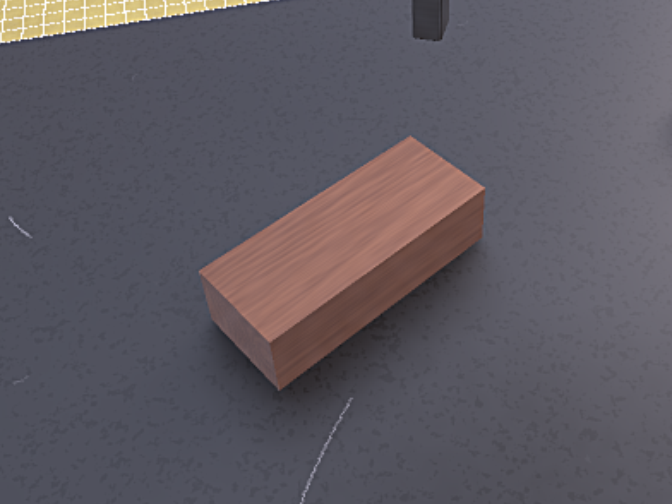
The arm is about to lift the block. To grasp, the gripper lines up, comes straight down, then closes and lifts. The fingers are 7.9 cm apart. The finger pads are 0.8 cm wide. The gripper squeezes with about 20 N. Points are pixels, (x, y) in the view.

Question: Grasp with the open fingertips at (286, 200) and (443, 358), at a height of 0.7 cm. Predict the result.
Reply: It's held firmly, and lifts cleanly.
